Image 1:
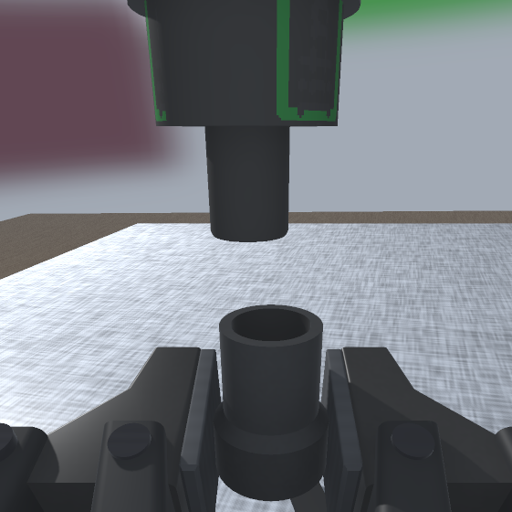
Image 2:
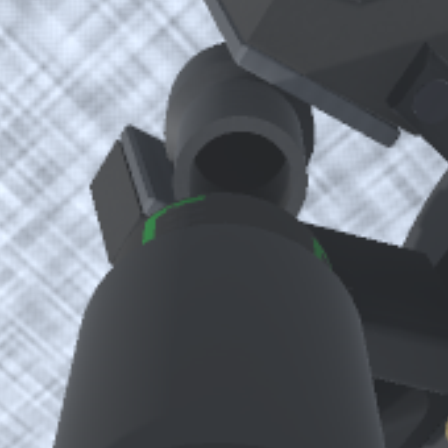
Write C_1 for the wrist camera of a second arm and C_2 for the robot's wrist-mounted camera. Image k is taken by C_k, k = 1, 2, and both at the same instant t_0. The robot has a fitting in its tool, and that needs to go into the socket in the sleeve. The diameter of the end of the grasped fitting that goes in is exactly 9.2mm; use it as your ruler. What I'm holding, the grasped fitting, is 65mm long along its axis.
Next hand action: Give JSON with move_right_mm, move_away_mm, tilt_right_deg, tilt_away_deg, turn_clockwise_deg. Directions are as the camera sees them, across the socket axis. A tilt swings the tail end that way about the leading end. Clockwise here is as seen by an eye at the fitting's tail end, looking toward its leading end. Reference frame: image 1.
{"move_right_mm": 2.5, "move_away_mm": -0.4, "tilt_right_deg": 0, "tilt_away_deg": 0, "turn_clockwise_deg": 0}

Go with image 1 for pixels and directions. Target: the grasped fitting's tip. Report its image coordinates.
(249,233)

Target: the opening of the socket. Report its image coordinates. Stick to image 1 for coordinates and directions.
(271,323)

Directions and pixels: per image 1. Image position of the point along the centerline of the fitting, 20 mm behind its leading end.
(245,34)

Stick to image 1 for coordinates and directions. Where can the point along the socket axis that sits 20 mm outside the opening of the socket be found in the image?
(271,157)

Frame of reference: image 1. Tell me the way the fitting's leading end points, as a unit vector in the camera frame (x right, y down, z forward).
[0.00, 0.91, 0.41]

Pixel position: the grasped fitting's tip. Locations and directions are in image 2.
(222,247)

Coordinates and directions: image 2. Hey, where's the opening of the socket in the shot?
(240,183)

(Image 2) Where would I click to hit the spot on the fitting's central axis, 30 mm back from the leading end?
(220,411)

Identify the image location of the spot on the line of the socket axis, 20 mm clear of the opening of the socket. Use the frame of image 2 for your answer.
(241,265)

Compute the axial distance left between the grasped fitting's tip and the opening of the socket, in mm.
11.5 mm

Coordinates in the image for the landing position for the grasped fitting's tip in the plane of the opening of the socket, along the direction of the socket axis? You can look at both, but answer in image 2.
(223,202)

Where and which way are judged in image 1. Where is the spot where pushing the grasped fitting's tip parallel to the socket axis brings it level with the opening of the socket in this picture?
(251,322)
